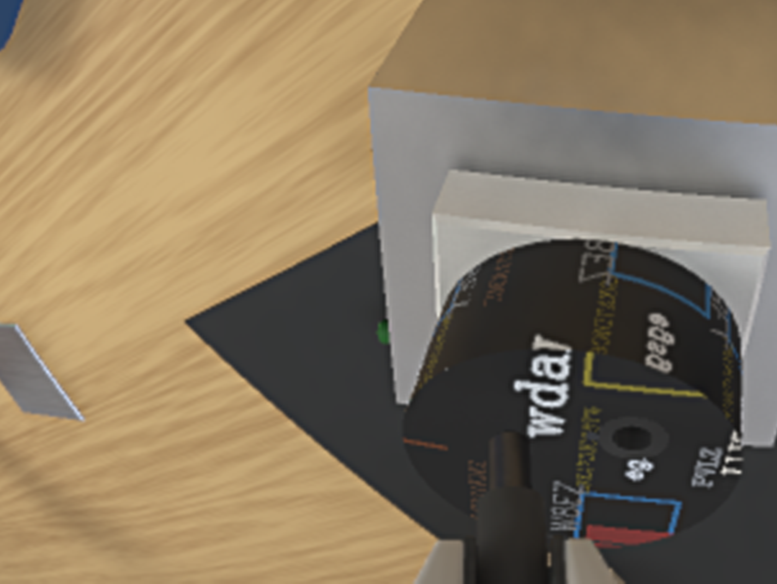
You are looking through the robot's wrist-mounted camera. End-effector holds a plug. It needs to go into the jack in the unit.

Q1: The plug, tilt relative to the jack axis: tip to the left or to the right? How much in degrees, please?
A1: 11.5° left
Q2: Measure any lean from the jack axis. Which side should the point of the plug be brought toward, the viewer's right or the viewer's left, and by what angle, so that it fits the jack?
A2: The viewer's right, 11.5°
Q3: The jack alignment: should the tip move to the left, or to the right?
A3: Right
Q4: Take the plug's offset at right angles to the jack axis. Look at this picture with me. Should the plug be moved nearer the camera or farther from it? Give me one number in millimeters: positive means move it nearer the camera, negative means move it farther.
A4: -4.7 mm
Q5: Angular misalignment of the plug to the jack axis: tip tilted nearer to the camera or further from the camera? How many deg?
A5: 0.5° further
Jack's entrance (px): [632, 438]
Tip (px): [509, 439]
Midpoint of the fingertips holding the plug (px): [512, 567]
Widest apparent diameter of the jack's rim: 41 px
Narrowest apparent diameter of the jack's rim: 24 px
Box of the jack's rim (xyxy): [612, 426, 653, 450]
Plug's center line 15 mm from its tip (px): [511, 529]
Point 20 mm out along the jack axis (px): [618, 552]
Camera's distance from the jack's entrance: 13.6 cm
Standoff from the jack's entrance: 6.9 mm
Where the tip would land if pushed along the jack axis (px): [518, 402]
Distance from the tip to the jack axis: 17.7 mm
